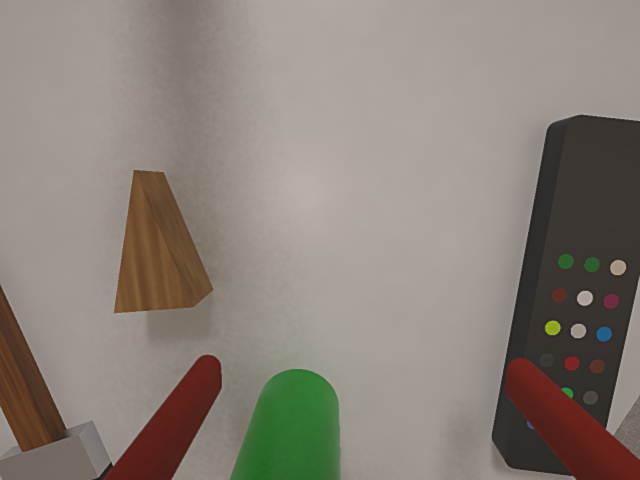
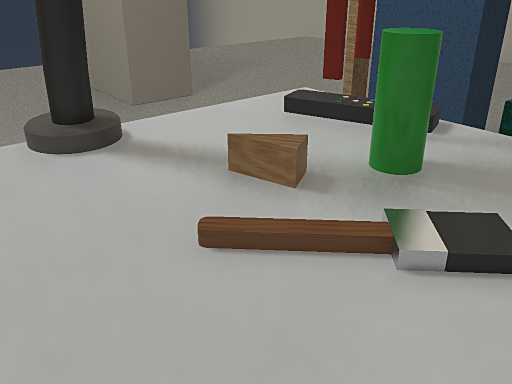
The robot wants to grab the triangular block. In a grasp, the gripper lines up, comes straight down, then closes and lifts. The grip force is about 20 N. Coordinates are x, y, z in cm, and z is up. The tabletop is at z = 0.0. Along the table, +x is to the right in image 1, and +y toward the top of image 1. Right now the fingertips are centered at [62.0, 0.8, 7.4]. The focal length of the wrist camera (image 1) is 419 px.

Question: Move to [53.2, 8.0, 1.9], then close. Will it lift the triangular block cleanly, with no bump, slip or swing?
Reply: Yes.
